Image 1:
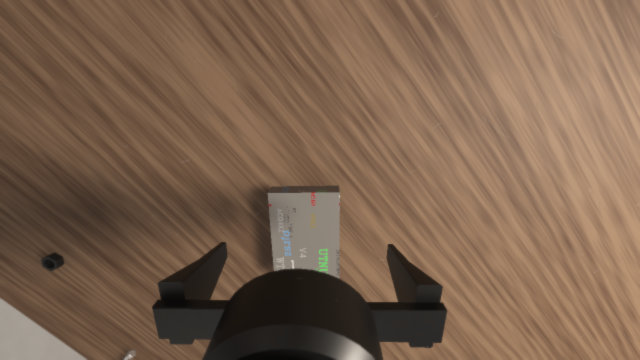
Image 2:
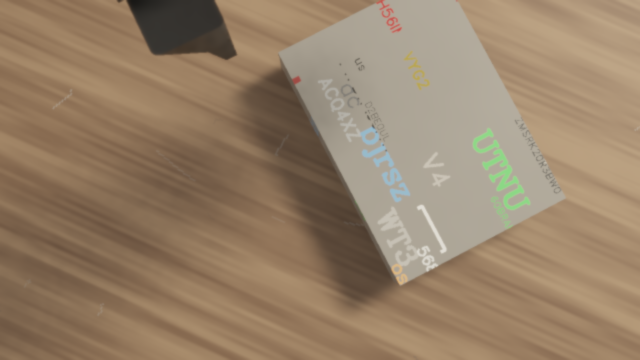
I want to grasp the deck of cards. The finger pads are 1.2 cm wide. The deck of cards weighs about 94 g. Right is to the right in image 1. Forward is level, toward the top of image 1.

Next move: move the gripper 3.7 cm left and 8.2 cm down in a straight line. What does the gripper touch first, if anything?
The deck of cards
